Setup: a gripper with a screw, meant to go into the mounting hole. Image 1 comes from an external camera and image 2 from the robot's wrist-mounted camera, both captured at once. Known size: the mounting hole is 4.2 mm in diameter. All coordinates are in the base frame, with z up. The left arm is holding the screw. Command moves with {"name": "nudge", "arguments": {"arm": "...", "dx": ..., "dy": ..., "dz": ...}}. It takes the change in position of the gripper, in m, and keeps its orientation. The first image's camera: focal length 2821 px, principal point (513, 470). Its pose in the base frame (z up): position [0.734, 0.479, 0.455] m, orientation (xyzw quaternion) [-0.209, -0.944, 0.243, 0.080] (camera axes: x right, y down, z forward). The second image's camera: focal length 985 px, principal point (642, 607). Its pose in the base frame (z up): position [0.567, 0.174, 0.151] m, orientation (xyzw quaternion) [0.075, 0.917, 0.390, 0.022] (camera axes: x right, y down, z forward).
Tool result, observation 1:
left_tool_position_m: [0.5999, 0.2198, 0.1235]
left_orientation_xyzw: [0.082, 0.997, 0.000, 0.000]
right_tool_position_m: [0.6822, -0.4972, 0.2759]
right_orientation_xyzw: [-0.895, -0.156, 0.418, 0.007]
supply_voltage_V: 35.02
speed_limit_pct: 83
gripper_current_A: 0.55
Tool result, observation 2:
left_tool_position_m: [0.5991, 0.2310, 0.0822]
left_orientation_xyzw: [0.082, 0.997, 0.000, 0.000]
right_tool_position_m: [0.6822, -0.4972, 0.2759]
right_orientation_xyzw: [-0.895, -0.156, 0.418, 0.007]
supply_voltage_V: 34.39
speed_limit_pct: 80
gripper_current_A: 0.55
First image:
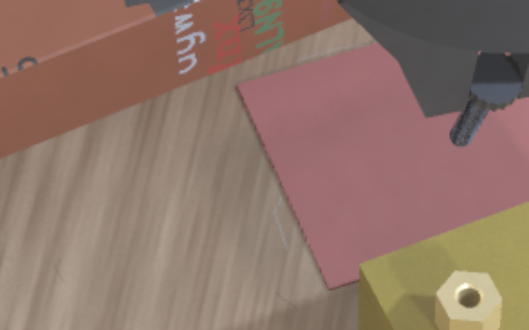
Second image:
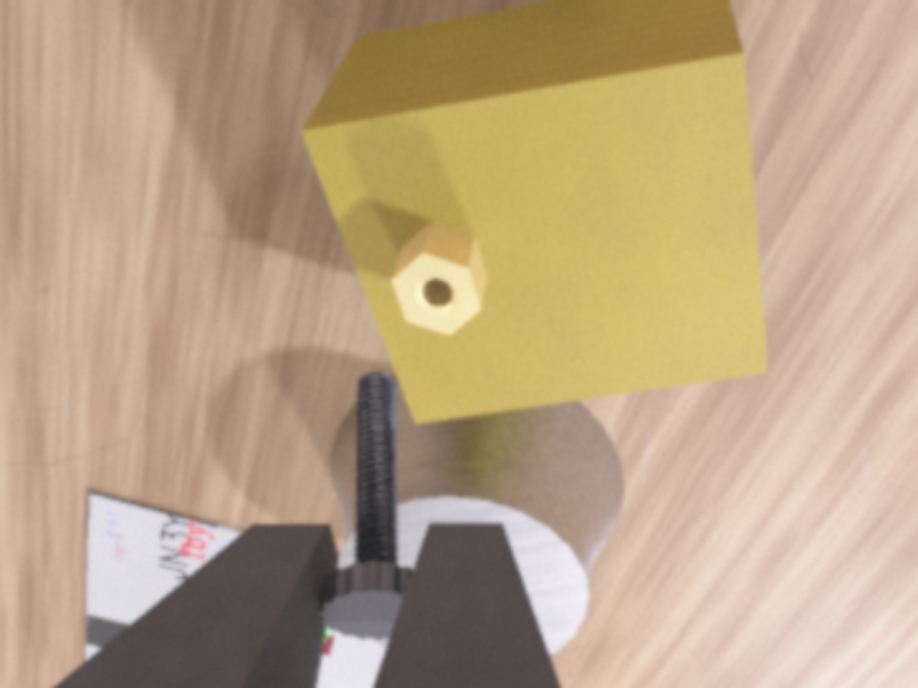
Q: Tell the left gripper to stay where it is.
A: {"name": "nudge", "arguments": {"arm": "left", "dx": 0.0000, "dy": 0.0000, "dz": 0.0000}}
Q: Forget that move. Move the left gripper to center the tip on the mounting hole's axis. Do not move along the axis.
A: {"name": "nudge", "arguments": {"arm": "left", "dx": 0.0014, "dy": 0.0095, "dz": 0.0000}}
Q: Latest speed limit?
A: 80%
